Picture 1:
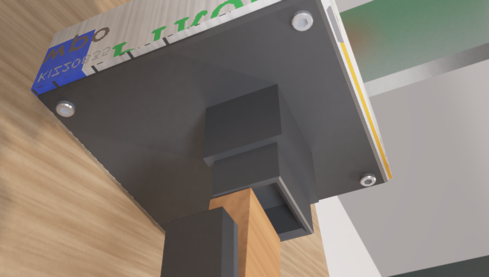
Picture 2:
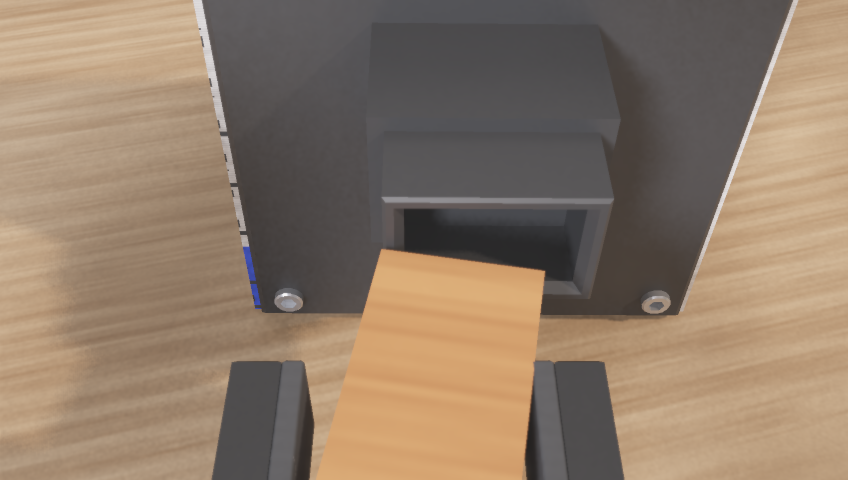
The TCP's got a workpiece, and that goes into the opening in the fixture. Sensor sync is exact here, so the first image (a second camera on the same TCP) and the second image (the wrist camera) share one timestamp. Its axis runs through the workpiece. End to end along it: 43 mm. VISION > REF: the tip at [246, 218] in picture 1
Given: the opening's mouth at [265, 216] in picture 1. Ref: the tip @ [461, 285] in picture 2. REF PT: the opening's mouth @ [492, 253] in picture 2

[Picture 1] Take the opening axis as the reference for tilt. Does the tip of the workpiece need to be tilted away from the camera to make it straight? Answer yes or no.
no
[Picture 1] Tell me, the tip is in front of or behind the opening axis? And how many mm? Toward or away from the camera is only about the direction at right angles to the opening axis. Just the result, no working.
1.8 mm in front
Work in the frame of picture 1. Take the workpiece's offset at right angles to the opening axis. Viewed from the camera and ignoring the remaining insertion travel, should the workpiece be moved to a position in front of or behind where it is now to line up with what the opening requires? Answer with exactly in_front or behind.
behind
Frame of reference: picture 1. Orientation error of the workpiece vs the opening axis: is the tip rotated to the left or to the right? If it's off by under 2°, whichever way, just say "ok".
Right
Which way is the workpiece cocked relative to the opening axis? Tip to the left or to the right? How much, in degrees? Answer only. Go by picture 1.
3° right
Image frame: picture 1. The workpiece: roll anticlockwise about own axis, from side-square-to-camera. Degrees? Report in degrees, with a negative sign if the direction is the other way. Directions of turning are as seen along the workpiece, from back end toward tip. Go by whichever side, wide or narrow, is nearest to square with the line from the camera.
+27
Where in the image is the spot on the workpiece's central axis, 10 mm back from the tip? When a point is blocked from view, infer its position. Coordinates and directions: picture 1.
[244, 250]
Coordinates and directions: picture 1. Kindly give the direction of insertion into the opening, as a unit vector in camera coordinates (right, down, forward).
[-0.01, -0.71, 0.71]
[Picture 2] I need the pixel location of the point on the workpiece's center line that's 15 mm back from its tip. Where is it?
[440, 395]
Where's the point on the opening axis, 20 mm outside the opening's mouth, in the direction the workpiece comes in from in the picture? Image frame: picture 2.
[504, 407]
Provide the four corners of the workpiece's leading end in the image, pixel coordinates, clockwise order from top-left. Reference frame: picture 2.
[388, 249], [538, 269], [530, 320], [390, 300]
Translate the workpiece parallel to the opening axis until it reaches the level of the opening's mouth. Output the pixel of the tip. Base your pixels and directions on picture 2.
[460, 274]
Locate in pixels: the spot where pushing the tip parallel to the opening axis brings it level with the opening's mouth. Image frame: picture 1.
[246, 212]
